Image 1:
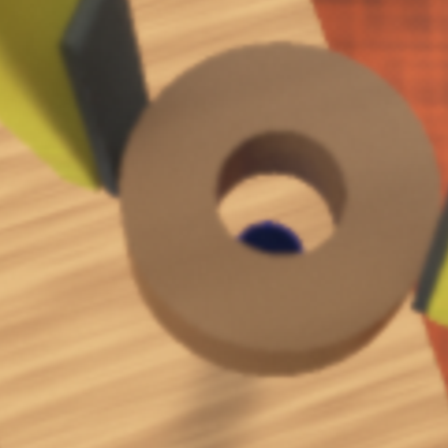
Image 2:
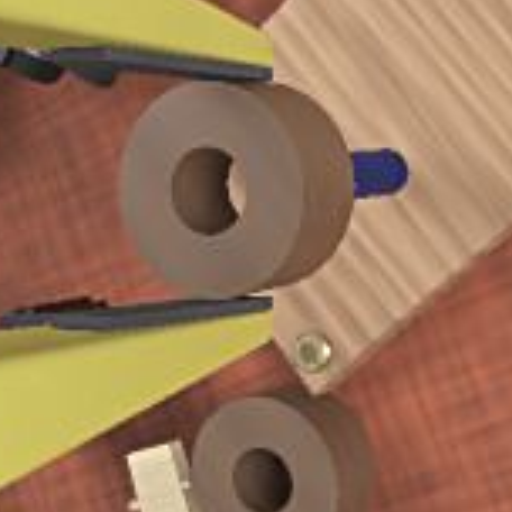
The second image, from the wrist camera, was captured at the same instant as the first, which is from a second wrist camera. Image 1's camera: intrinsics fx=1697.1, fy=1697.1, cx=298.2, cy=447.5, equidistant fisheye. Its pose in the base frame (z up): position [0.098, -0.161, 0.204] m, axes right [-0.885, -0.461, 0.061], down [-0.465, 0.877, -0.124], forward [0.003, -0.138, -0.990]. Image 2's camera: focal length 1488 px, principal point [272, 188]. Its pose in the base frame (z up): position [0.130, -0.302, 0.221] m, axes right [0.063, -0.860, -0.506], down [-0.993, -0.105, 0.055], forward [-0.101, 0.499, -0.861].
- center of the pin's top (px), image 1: [268, 255]
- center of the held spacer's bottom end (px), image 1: [273, 232]
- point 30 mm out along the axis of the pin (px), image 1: [284, 169]
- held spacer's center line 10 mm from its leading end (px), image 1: [278, 204]
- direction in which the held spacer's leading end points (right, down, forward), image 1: [-0.06, 0.12, 0.99]
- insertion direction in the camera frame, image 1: [-0.06, 0.12, 0.99]
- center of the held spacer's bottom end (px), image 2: [263, 184]
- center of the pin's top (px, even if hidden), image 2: [284, 182]
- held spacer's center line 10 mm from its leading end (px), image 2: [224, 189]
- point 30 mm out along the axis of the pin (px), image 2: [162, 195]
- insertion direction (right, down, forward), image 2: [0.51, -0.06, 0.86]
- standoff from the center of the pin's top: 6.8 mm
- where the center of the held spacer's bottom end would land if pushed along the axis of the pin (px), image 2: [288, 182]
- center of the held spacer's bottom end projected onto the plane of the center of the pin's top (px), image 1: [270, 249]
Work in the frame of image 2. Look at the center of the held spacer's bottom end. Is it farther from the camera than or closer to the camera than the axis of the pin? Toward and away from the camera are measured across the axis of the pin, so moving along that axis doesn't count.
closer
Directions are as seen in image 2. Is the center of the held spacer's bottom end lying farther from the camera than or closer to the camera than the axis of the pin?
closer
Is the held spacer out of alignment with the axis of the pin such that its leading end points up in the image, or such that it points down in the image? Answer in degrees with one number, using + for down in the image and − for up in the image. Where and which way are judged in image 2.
0
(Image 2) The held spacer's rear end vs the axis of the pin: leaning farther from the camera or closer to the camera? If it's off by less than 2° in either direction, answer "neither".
neither
